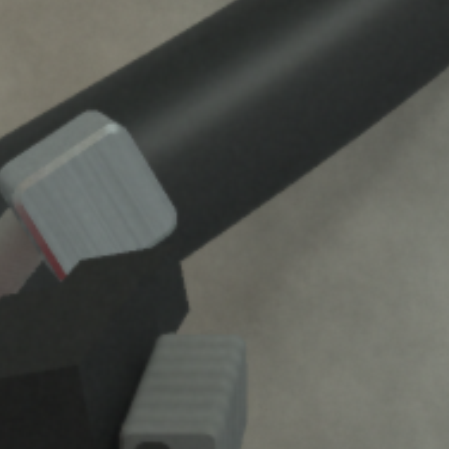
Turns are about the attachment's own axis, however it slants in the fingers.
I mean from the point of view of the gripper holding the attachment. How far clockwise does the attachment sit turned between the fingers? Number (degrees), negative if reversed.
-11

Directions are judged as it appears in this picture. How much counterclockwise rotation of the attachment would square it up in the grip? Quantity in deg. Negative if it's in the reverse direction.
-11
